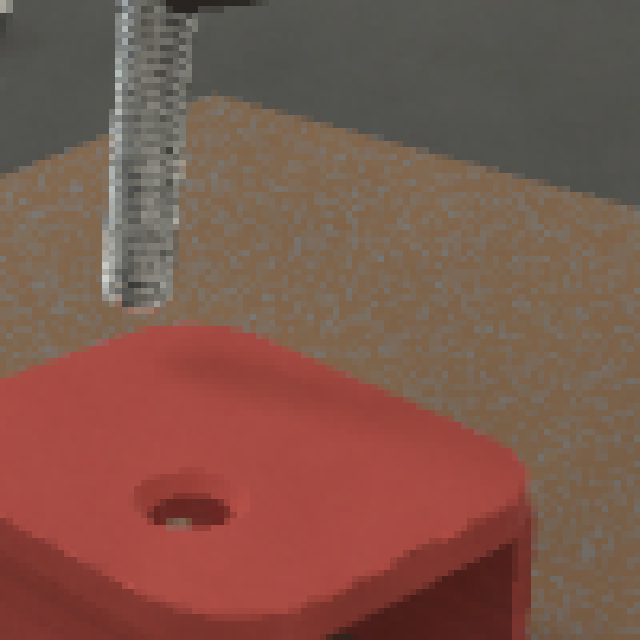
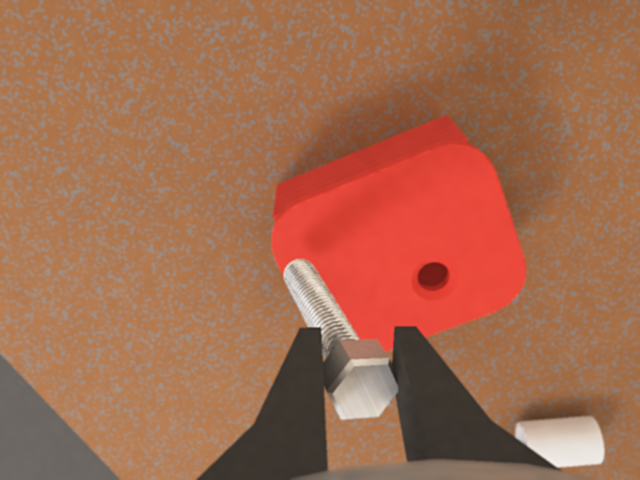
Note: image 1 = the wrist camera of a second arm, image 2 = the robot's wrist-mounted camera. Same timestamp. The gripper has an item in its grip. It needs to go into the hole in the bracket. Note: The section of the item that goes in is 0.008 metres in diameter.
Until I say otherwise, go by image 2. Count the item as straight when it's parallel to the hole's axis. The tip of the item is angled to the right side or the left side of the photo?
It is angled to the left side.
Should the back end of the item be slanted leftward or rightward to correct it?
It should be slanted leftward.
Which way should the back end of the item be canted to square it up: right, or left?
It should be canted left.
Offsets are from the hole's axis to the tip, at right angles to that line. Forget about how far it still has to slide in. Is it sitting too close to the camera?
Yes
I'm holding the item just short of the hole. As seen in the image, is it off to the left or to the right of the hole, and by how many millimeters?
To the left, 33 mm
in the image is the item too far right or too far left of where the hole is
too far left
